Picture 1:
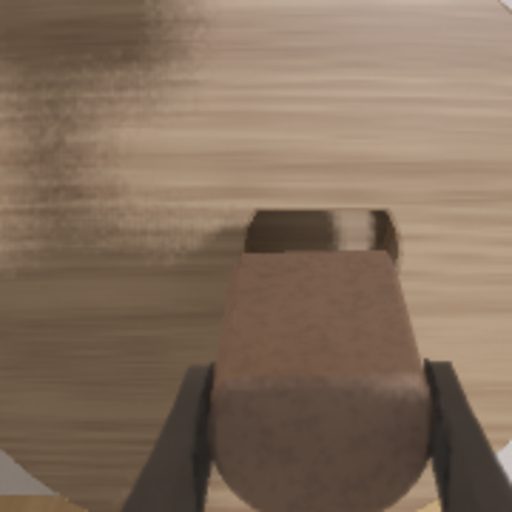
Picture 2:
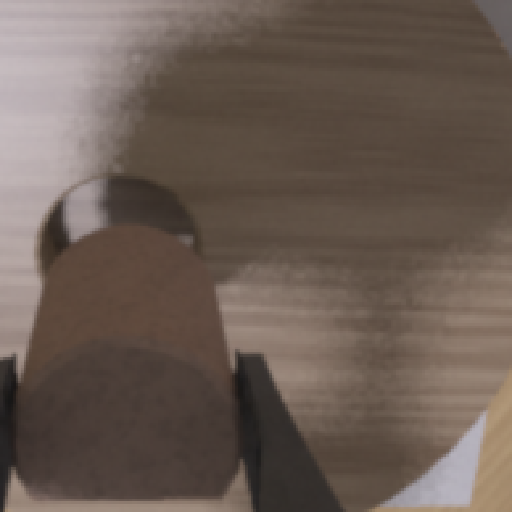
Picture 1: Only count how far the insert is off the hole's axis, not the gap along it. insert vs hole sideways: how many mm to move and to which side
2.2 mm, right

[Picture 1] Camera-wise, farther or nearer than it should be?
Nearer

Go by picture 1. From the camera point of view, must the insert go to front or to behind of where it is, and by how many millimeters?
To behind, 1.6 mm

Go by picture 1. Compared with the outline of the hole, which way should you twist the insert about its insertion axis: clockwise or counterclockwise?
Twist it clockwise.

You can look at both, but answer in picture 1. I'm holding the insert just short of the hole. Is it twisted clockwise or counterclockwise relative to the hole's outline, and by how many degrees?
Counterclockwise, 2 degrees.

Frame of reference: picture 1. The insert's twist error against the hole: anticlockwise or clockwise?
The twist error is anticlockwise.
